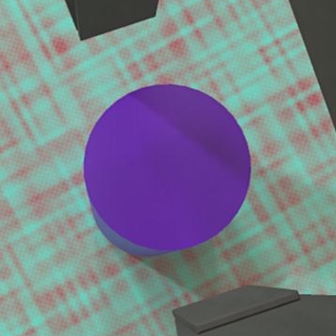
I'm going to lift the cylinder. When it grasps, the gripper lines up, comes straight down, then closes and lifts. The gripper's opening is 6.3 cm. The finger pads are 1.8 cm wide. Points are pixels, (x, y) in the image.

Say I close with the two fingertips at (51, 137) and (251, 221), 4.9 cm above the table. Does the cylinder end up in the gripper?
Yes
